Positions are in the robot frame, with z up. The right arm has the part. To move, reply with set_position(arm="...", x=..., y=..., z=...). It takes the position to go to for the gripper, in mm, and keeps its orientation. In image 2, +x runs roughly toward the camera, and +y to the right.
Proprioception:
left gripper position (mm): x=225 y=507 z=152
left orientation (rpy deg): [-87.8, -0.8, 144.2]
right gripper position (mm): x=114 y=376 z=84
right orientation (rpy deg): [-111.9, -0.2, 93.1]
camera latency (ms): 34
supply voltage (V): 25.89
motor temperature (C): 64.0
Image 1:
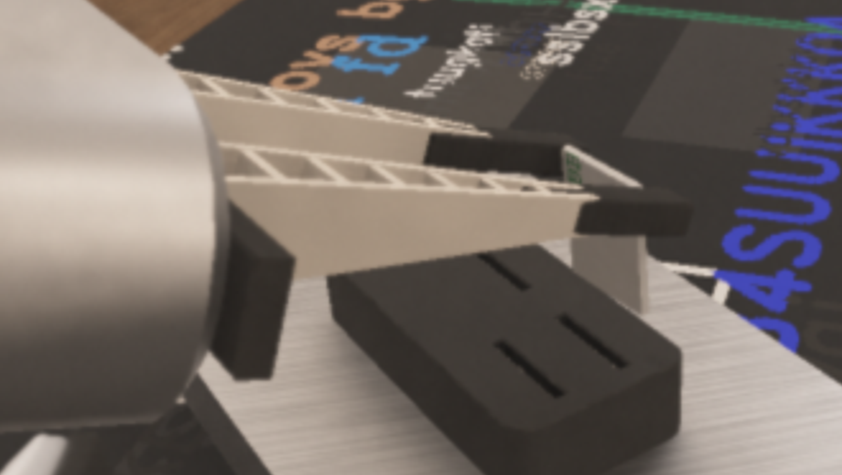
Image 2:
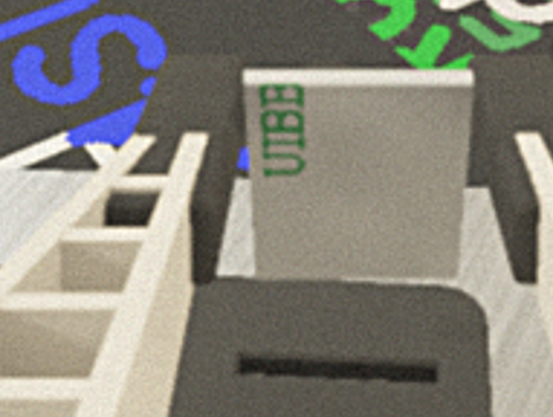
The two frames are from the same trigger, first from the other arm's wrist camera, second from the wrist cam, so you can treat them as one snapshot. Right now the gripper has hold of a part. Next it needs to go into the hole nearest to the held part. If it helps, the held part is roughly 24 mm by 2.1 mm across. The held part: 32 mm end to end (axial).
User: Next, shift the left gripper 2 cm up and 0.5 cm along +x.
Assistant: set_position(arm="left", x=230, y=507, z=172)
